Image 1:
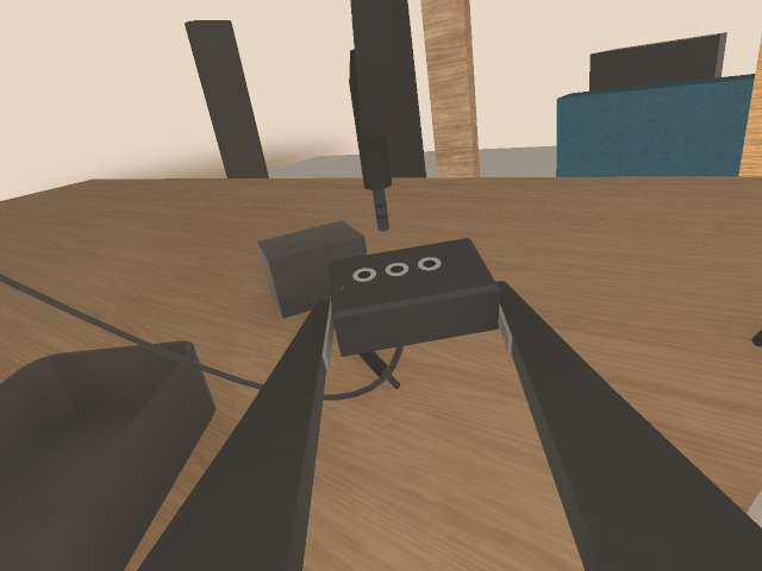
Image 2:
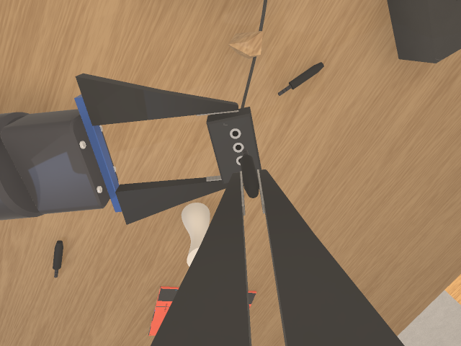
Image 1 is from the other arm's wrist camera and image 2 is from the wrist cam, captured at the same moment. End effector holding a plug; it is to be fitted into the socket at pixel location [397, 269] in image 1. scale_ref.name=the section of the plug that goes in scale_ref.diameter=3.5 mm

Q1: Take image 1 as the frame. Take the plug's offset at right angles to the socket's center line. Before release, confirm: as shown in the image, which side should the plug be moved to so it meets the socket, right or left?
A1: Right
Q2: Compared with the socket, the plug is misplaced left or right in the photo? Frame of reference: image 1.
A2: Left
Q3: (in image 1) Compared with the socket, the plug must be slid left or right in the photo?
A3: Right
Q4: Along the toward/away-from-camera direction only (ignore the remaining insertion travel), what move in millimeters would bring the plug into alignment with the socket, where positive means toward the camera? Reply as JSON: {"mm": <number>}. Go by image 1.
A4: {"mm": 4.1}
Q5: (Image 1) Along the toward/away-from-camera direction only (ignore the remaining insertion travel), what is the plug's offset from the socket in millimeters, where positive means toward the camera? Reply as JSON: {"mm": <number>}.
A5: {"mm": -4.1}
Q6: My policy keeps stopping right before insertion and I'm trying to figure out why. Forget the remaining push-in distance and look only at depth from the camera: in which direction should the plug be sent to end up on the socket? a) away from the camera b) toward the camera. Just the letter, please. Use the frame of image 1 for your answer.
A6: b
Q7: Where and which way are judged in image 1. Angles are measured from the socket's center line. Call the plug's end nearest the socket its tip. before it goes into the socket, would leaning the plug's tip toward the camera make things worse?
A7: yes
